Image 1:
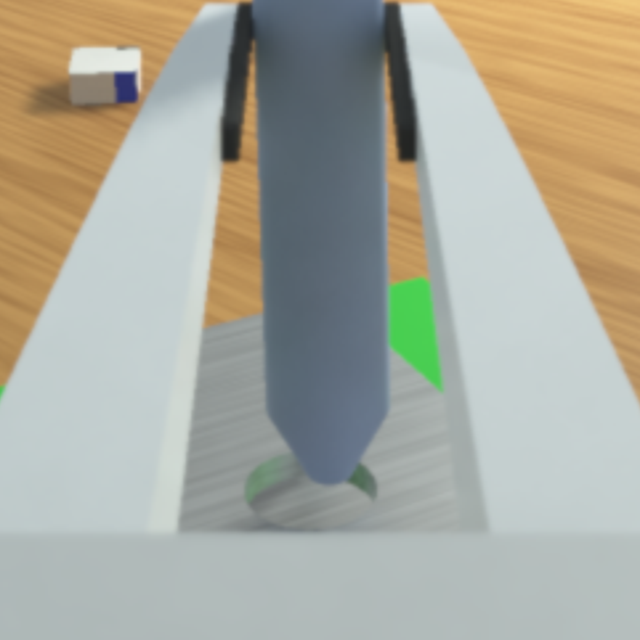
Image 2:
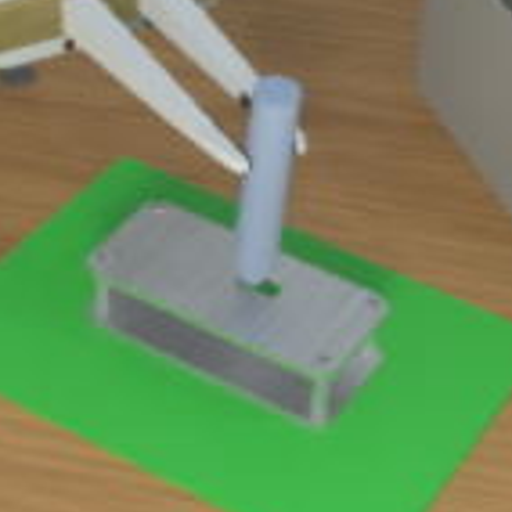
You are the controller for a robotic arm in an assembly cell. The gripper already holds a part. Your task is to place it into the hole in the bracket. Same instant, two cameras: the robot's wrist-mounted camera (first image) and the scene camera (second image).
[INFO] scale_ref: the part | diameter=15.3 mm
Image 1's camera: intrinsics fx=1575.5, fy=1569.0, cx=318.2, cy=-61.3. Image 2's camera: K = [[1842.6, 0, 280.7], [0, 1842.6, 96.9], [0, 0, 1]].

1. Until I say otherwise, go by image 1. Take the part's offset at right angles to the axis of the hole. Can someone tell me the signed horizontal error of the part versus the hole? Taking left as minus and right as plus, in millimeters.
+2 mm
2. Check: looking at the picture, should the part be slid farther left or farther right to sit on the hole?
Farther left
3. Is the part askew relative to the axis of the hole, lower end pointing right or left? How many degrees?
right, 0.8°
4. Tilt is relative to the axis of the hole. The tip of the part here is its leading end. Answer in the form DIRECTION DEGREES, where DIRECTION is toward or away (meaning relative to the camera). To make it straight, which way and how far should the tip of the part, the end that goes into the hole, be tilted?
away 3.8
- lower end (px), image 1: (329, 473)
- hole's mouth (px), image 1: (310, 488)
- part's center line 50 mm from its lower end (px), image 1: (320, 85)
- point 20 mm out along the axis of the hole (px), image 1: (308, 344)
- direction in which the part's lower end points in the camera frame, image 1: [0.02, 0.98, 0.19]
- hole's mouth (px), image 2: (258, 284)
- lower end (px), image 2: (252, 280)
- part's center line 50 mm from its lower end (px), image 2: (266, 171)
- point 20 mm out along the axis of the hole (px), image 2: (261, 240)
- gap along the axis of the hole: 2 mm
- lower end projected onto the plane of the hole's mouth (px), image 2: (251, 285)
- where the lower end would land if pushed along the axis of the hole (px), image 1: (329, 490)
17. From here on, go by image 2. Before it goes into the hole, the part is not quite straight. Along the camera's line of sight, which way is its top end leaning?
Toward the camera
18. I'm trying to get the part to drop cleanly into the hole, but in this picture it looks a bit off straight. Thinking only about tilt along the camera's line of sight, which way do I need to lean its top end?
Away from the camera
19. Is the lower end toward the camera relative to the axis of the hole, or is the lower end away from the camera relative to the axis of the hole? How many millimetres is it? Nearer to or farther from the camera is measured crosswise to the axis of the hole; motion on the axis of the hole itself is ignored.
toward, 1 mm
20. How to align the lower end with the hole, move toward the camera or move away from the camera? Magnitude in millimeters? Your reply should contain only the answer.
away, 1 mm
